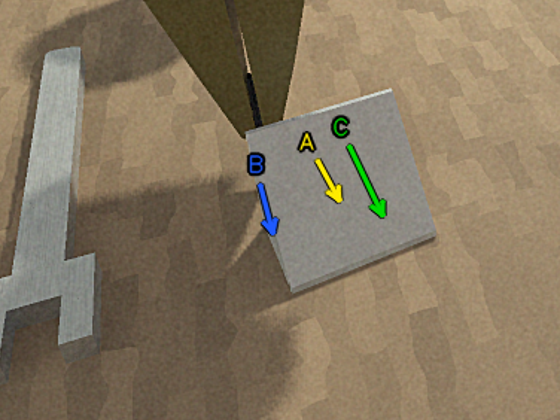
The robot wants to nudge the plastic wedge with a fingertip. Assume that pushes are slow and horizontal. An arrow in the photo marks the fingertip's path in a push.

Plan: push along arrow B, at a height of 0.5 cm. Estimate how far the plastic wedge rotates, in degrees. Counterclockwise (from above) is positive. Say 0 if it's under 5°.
40
